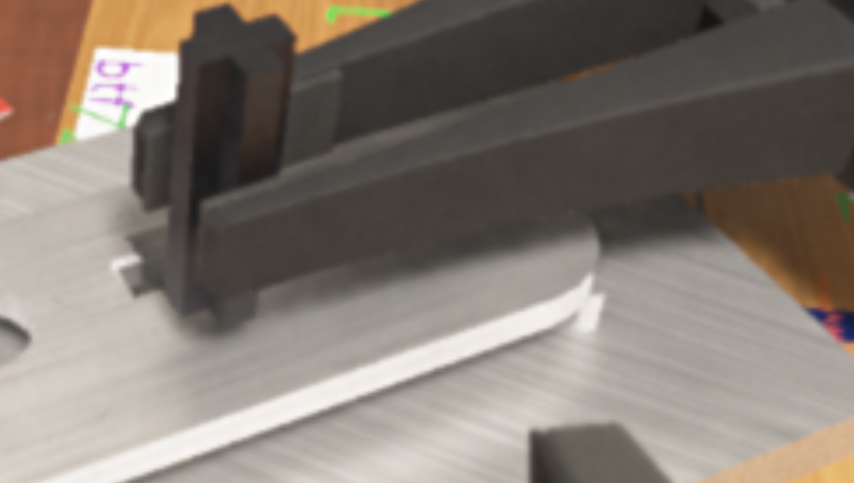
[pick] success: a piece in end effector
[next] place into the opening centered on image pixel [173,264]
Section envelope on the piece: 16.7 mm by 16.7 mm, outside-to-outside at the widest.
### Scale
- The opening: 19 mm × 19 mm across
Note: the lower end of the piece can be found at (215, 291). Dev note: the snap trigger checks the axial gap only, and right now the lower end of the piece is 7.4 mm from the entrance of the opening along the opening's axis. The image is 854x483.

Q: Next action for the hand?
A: Swing the piece's rear end 3° away from the viewer, pivoting on its tip. Roll it 2° clockwise, as seen from its rear end. Shift the piece 7.4 mm to the left and 14.6 mm away from the viewer. Then guide it straight in.
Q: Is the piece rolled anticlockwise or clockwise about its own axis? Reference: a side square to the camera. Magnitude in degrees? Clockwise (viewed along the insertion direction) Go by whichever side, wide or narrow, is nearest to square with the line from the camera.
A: anticlockwise, 32°
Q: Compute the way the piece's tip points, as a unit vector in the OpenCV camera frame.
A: [-0.05, 0.69, 0.73]
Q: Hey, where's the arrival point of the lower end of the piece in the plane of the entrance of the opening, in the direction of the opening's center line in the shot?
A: (214, 322)
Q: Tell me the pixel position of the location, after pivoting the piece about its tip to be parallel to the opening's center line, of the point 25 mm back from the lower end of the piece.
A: (220, 178)
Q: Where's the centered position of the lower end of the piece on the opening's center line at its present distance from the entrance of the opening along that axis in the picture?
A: (174, 233)
